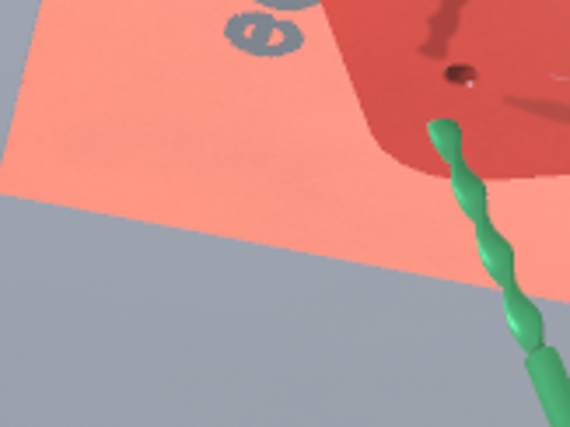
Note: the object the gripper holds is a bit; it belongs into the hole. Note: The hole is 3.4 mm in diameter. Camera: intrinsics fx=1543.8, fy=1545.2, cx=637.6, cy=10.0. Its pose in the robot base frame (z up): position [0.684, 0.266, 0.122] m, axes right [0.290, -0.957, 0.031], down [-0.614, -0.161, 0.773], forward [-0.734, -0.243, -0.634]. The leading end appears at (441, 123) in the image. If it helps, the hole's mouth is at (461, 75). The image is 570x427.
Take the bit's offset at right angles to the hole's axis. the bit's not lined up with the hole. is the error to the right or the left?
to the left
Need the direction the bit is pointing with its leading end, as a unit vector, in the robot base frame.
[-0.18, 0.32, -0.93]
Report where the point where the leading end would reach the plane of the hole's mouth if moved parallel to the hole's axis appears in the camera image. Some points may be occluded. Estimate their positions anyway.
(444, 74)
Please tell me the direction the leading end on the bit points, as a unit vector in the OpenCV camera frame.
[-0.38, -0.66, 0.64]
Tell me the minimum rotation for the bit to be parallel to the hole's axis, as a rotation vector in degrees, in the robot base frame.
[-19, -10, 0]
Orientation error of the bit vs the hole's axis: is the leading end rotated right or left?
Left
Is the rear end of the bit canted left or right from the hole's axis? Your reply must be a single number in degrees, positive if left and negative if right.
-20
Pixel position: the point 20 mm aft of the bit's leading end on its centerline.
(506, 276)
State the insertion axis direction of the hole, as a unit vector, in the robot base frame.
[0.00, 0.00, -1.00]
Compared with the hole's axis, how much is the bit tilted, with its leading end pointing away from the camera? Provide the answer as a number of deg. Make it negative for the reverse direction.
8
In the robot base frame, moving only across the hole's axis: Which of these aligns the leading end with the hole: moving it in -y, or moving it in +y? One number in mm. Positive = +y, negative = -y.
-1.7
